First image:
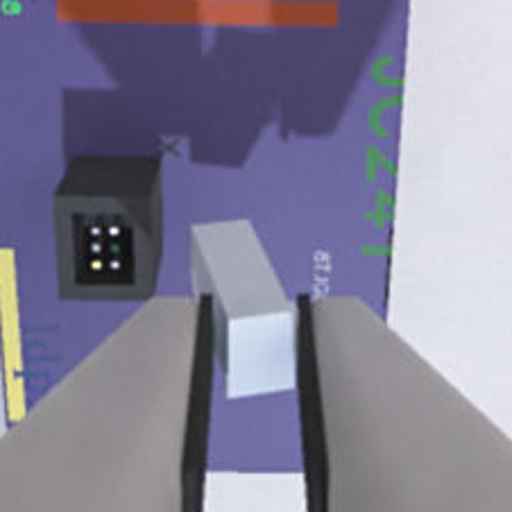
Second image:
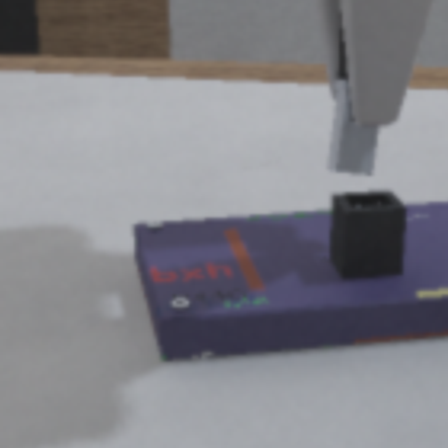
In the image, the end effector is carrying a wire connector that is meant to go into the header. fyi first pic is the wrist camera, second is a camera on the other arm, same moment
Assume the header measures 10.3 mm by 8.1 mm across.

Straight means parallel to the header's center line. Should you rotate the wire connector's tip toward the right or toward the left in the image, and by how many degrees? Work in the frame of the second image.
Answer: Toward the right, 5°
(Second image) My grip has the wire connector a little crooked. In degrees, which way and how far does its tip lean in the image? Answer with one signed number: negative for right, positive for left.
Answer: 5°
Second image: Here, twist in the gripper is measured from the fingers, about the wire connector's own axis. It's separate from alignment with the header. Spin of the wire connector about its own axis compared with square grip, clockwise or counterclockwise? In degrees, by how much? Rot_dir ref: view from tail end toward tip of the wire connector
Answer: 1° clockwise
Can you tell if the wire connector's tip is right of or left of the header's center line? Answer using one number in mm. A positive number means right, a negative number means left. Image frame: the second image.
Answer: -5
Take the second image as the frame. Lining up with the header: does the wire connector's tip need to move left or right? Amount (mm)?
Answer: 5 mm right
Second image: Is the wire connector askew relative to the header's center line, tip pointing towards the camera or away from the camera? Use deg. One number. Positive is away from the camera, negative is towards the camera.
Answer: -17
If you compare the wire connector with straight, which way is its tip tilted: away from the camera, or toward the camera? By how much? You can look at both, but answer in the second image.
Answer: Toward the camera, 17 degrees
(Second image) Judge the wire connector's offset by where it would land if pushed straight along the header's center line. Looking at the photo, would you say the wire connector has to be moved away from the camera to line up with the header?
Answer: No
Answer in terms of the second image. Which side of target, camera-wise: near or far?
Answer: Far.
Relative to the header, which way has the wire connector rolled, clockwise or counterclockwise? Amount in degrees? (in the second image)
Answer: 1° counterclockwise
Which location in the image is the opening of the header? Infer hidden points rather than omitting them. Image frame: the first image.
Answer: [103, 250]
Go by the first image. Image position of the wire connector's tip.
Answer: [219, 252]
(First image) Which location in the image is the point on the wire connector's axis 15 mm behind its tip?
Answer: [247, 318]
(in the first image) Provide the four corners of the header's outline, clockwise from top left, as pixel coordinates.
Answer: [71, 213], [133, 214], [135, 285], [75, 284]
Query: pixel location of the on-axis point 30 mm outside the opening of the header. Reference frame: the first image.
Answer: [66, 358]
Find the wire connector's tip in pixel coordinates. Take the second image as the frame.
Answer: [349, 172]
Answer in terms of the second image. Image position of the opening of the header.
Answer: [368, 200]
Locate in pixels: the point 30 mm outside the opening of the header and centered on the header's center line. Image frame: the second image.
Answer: [375, 77]
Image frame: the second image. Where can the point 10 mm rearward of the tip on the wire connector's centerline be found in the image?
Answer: [354, 132]
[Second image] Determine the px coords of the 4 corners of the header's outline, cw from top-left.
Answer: [343, 196], [384, 193], [394, 205], [352, 208]
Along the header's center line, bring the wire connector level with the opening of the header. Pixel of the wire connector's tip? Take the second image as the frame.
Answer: [349, 179]
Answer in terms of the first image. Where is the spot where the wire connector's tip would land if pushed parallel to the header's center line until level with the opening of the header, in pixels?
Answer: [219, 247]
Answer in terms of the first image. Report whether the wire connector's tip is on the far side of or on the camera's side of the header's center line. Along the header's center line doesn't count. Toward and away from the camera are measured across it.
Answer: Camera's side
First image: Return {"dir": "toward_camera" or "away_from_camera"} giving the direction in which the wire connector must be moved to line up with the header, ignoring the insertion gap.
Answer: {"dir": "away_from_camera"}
